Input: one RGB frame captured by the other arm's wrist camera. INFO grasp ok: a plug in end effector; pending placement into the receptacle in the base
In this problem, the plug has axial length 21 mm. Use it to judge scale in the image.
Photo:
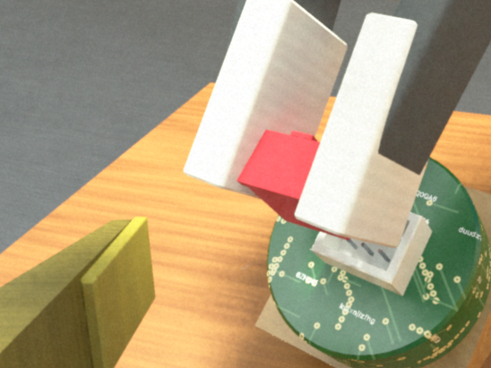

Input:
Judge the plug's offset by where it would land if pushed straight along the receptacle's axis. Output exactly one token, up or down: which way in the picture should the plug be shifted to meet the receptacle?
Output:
down
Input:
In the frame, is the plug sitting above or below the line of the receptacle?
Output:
Above
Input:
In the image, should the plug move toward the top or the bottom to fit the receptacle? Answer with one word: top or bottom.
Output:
bottom
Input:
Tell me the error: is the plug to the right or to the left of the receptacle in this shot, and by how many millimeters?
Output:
To the left, 6 millimeters
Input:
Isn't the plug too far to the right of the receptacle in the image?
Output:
No
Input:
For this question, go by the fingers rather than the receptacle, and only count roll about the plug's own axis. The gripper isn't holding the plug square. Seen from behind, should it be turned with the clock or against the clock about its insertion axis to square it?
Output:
It should be turned with the clock.
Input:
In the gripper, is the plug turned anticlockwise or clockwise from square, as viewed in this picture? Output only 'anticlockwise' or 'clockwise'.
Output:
anticlockwise
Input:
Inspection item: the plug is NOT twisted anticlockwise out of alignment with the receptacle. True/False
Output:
False
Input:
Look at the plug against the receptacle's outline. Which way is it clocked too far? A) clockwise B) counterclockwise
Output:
B
